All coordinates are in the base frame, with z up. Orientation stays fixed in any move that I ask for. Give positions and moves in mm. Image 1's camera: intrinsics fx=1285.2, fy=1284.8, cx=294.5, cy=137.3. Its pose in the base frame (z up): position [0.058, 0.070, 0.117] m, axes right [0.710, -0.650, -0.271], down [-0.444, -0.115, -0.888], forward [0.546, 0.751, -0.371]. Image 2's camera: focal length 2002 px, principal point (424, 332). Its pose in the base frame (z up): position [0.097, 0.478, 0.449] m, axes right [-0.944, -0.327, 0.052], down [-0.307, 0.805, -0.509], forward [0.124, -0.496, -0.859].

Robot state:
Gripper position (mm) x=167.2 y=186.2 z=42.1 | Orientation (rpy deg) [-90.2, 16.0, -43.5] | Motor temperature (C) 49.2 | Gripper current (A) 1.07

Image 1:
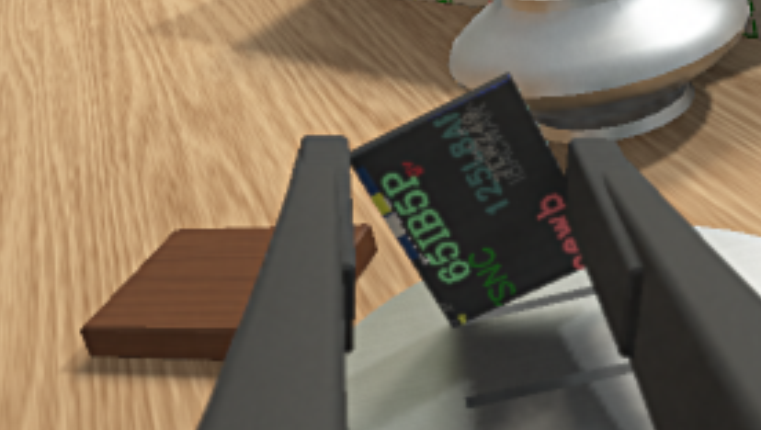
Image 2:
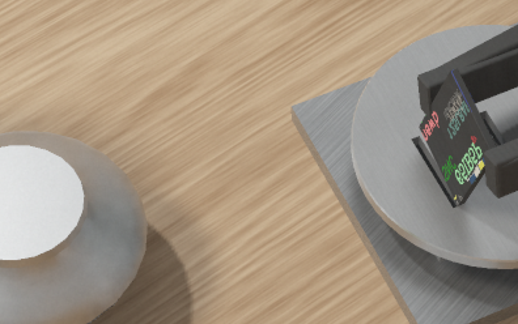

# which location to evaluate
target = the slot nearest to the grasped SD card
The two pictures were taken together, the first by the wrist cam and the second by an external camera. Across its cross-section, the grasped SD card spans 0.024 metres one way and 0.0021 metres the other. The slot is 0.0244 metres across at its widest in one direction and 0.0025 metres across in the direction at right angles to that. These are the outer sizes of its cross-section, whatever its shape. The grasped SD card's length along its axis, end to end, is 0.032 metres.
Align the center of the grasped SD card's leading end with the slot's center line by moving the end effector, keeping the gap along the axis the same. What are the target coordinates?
x=168.4 y=186.6 z=42.1
